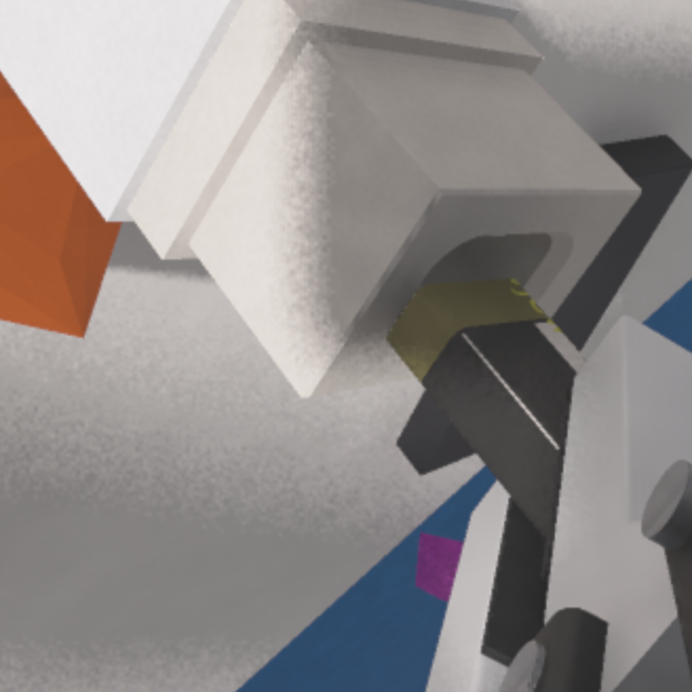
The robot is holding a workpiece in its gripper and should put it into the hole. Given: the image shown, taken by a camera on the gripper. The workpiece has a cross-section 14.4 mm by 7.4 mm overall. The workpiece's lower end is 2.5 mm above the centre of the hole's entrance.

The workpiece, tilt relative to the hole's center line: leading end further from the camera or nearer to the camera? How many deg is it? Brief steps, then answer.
If it were straight, the workpiece would be seen about 64° from end-on
It's seen about 63° from end-on
Its tail end leans 64 - 63 = 1° nearer to the camera, so its leading end points further from the camera
Answer: 1 deg further
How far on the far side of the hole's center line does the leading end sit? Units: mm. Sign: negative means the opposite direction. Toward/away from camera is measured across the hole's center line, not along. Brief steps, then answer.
Leading end at (453, 309), hole at (487, 288)
Gap along the axis ≈ 2.5 mm
Pushed straight in, it lands at (439, 291)
Its miss has a component of 28.5 px nearer to the camera
Scale that way ≈ 4.49 px/mm
Offset = 28.5 / 4.49 = 6.3 mm
Answer: -6.3
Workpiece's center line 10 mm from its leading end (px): (516, 383)
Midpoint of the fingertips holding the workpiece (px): (608, 455)
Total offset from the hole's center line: 7.4 mm
